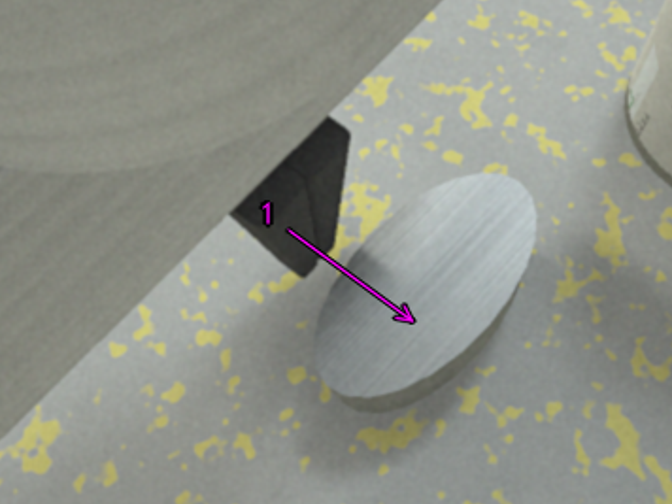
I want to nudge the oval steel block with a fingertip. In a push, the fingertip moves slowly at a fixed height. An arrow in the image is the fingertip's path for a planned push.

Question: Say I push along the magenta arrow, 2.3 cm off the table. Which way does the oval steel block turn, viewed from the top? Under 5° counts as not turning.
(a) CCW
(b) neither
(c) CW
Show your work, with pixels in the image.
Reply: The push goes from [288, 230] to [411, 320].
In the image, it goes mostly right.
The center of mass is at [430, 294]. Projected to the push's height, it's at [429, 283].
The push's line passes below the center of mass.
Pushing right, below the center of mass, turns it counterclockwise.
Answer: a
